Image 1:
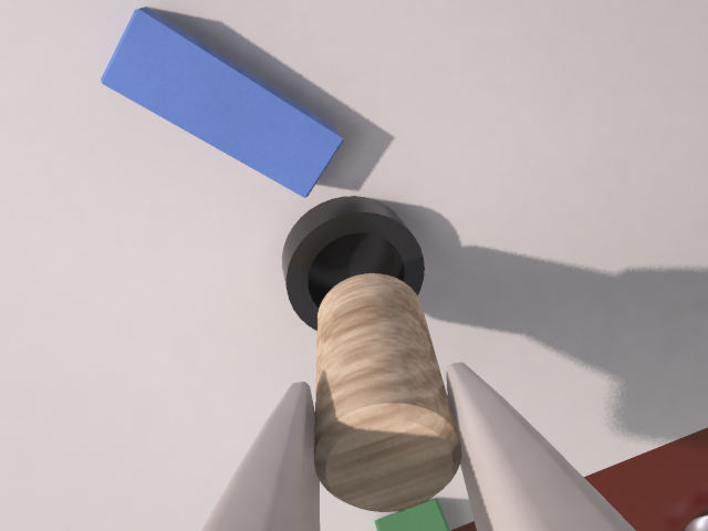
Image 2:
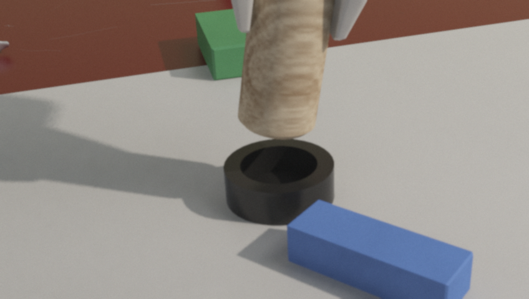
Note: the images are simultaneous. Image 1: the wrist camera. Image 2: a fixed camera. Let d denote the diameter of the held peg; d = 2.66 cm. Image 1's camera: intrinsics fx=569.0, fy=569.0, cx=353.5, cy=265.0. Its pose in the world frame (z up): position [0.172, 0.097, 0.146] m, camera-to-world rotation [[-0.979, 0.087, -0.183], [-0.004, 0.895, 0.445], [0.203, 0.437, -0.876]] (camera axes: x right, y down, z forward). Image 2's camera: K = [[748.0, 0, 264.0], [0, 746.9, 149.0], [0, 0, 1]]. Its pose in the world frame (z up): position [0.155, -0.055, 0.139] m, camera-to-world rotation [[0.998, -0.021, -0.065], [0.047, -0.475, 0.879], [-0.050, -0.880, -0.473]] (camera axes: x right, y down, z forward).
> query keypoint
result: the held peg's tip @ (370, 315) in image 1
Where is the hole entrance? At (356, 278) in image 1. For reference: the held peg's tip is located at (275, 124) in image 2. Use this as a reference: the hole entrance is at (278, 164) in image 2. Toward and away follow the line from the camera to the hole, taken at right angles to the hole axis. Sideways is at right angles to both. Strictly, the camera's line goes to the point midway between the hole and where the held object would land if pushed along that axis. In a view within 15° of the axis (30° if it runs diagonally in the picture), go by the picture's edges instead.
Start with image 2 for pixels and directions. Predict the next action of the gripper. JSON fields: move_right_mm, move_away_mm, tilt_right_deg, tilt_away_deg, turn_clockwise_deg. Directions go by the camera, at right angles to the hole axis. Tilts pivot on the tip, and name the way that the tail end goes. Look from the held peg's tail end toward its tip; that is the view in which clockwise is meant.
{"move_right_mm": 0.3, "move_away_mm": -3.7, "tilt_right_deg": -9, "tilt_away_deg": -1, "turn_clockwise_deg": 0}
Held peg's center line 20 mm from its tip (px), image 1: (376, 364)
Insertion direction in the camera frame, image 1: [-0.20, -0.44, 0.88]
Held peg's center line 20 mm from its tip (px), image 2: (283, 69)
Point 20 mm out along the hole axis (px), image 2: (276, 111)
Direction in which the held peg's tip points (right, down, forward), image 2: [-0.11, 0.88, 0.45]
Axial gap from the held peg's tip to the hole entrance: 13.5 mm
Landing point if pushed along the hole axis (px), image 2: (277, 159)
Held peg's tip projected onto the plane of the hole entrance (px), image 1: (358, 290)
